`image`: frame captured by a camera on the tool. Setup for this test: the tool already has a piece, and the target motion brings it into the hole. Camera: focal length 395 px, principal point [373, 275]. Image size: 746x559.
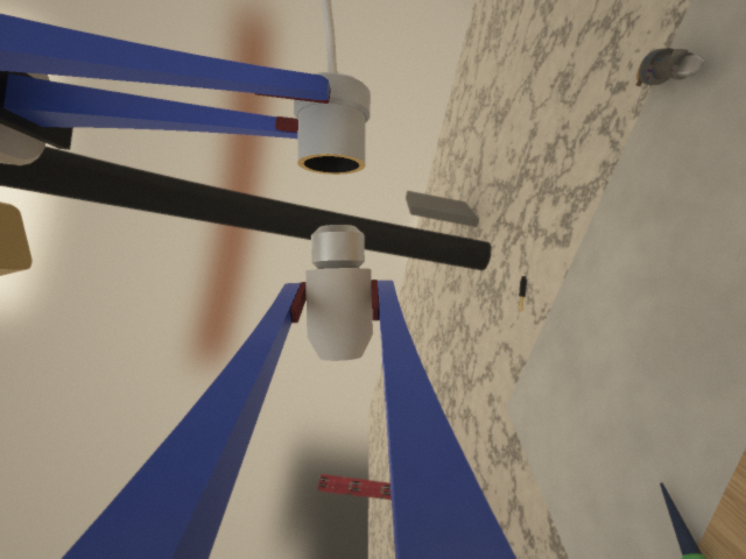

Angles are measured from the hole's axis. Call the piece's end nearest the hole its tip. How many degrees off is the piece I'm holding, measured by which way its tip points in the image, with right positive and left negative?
-2°
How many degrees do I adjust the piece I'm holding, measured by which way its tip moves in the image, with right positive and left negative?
2°
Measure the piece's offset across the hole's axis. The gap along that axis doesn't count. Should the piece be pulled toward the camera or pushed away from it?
pulled
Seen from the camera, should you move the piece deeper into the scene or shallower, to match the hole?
Shallower
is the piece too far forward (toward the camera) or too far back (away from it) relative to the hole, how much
too far back, 3.8 mm
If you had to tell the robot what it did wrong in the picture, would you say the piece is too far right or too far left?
I'd say it's too far right.
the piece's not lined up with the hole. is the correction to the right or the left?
to the left
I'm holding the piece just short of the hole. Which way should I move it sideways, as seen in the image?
Left.
